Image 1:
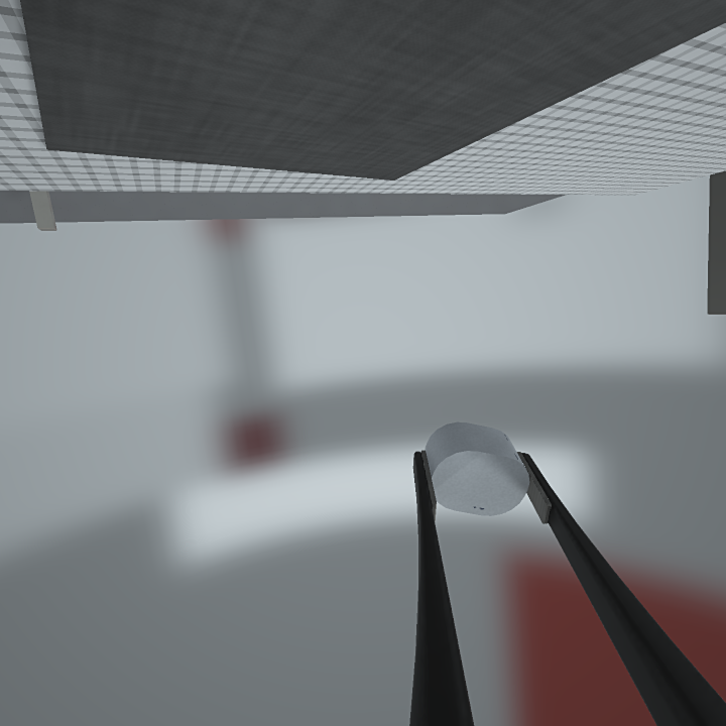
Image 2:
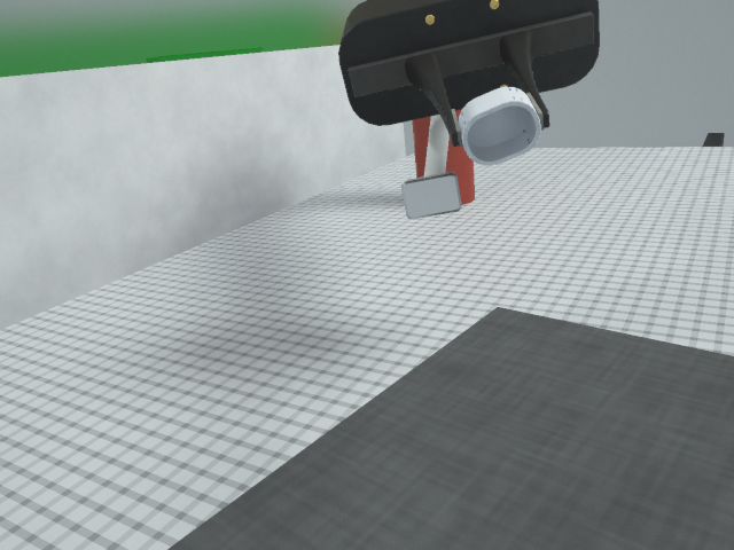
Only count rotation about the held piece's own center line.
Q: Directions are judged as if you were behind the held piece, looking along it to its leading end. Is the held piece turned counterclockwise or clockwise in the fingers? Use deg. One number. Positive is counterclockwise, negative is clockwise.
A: -12
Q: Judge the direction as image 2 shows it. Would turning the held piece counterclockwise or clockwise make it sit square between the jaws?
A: Clockwise
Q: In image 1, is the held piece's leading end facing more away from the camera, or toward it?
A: Away
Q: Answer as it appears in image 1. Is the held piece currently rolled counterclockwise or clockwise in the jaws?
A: Clockwise
